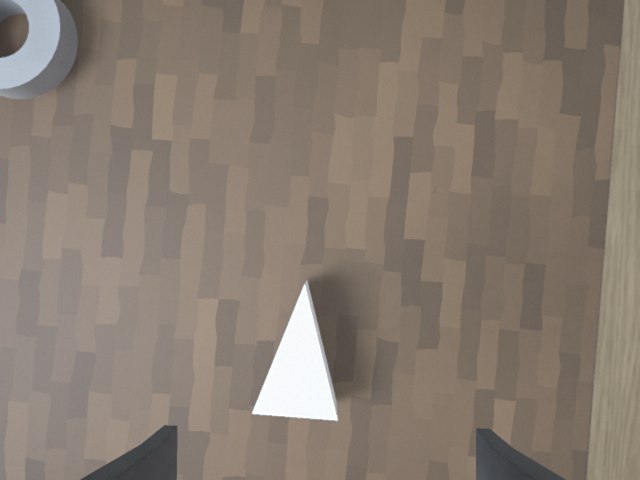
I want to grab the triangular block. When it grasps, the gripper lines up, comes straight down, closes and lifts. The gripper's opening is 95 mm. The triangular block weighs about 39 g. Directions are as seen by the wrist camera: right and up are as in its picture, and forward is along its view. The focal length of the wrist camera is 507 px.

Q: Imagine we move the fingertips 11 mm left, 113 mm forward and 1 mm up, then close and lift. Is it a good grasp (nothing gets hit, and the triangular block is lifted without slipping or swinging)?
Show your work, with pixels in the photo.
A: Open fingertips: [215, 363] and [391, 364]
Their height above the table: 9 mm
Way in: clear.
The fingers overlap it by 21 mm from their tips.
Width at the pads: 33 mm
Once gripped, the pads press on it about 20° from head-on.
Weight: about 39 g
Center of mass: [299, 365], 1 mm horizontally from the middle of where it's gripped
The pads can hold that.
Answer: Yes.
